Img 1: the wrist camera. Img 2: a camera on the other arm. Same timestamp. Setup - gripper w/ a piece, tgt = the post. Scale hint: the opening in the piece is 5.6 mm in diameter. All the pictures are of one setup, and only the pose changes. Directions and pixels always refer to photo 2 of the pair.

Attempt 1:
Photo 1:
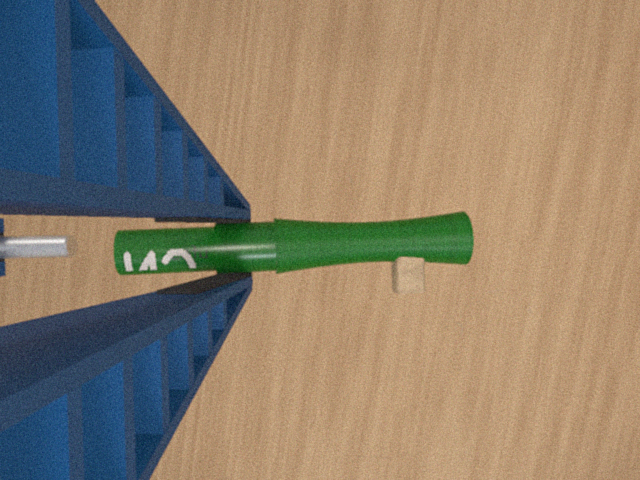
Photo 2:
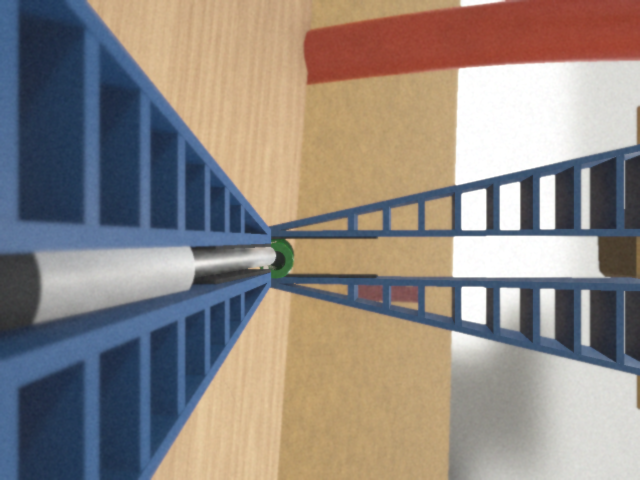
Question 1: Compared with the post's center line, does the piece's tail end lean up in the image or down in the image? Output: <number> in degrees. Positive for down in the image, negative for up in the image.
-3
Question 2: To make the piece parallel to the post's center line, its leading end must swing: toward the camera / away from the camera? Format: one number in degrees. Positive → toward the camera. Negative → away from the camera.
-14
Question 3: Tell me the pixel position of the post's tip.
[266, 255]
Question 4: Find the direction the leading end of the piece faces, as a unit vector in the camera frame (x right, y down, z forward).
[0.08, 0.02, -1.00]
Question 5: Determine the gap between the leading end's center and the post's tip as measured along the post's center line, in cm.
1.12 cm

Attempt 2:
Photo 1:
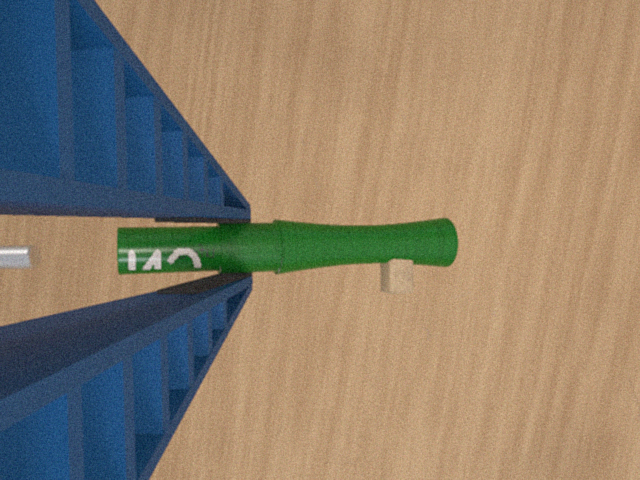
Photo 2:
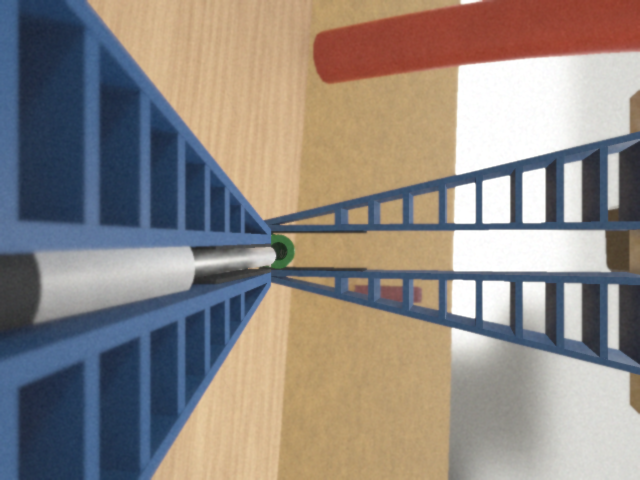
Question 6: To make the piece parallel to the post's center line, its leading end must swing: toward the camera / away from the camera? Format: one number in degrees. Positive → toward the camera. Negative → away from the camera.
-22
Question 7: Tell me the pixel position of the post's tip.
[266, 255]
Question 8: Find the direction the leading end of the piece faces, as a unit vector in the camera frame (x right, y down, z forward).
[0.21, 0.00, -0.98]
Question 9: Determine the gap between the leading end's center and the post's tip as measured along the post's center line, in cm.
1.77 cm

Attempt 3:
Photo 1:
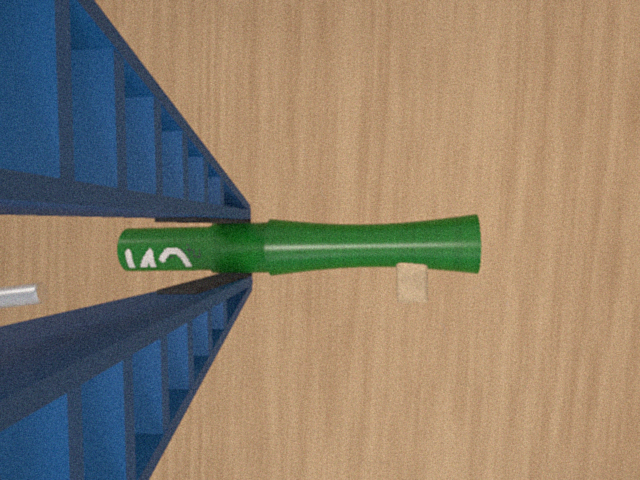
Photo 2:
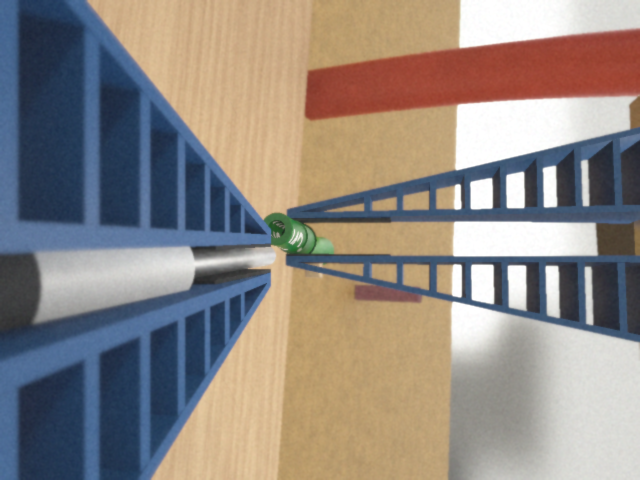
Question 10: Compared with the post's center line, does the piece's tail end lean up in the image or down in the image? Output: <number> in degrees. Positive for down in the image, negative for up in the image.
6
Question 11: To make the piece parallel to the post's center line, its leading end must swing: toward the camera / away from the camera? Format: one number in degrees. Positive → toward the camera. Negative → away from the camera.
0
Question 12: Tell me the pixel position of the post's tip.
[266, 255]
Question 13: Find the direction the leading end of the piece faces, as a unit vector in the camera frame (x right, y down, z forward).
[-0.17, -0.11, -0.98]
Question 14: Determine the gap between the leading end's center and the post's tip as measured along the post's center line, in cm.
2.13 cm

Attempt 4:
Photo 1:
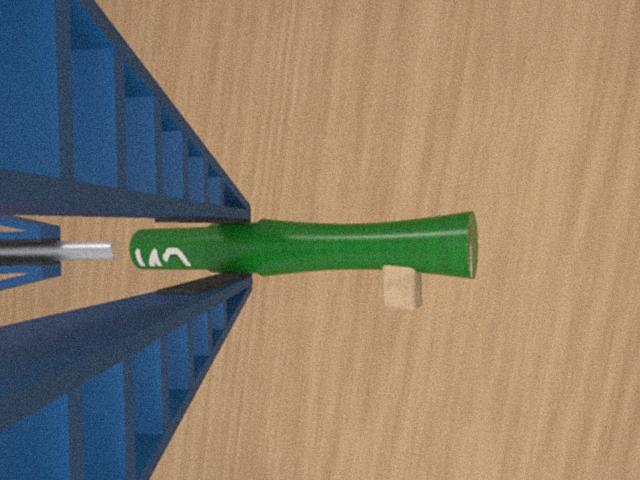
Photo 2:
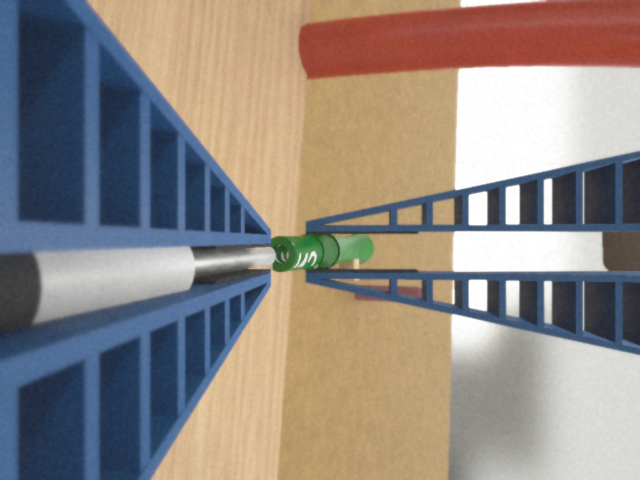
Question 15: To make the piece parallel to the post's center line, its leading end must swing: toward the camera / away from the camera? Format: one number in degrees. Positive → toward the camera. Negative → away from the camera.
10
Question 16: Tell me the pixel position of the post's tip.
[266, 255]
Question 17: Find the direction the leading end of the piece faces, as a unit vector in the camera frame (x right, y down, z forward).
[-0.35, 0.01, -0.94]
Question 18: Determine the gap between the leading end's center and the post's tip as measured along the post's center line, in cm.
0.85 cm

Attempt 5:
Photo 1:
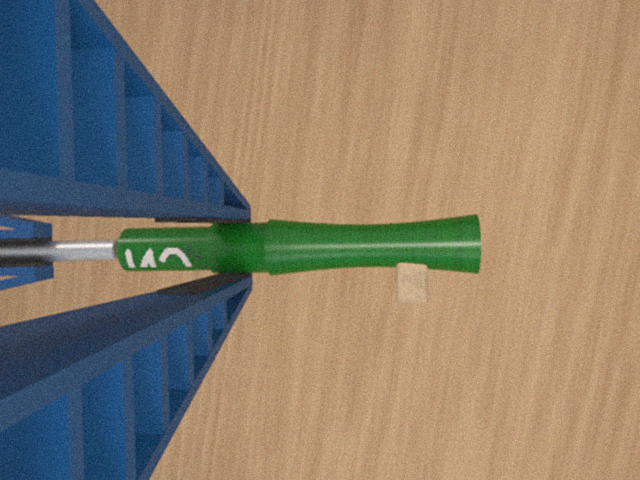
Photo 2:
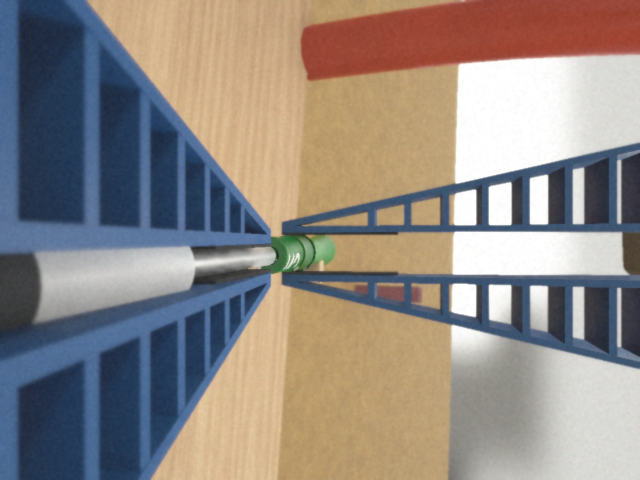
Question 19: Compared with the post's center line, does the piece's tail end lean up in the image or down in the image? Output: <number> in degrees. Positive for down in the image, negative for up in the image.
0
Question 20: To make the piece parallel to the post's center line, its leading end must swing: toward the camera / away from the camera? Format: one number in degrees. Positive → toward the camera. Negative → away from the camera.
0
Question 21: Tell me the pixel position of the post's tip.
[266, 255]
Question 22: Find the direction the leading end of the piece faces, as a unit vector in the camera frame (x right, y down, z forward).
[-0.17, 0.00, -0.98]
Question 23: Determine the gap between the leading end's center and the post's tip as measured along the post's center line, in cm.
0.21 cm

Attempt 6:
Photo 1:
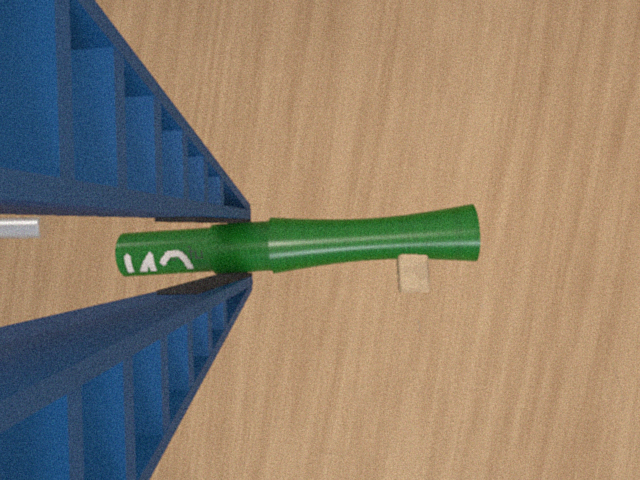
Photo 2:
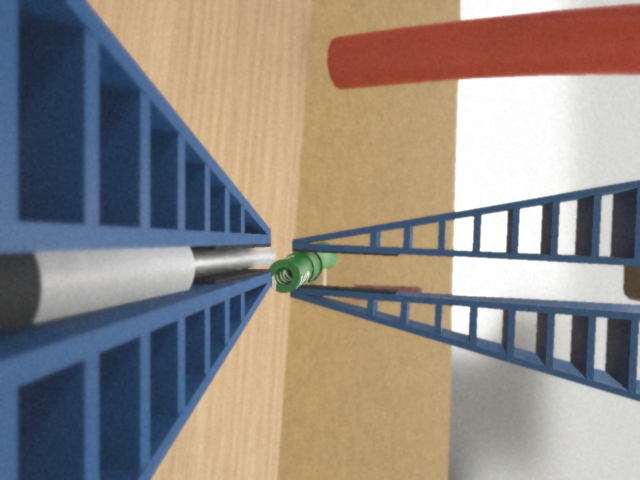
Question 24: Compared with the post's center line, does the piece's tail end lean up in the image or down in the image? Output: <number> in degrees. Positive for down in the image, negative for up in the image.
-3
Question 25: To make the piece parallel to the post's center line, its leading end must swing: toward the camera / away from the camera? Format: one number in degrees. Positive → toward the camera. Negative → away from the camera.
-1
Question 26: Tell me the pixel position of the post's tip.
[266, 255]
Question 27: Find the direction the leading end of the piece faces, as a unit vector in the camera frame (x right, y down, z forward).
[-0.16, 0.05, -0.99]
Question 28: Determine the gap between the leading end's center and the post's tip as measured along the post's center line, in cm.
1.95 cm
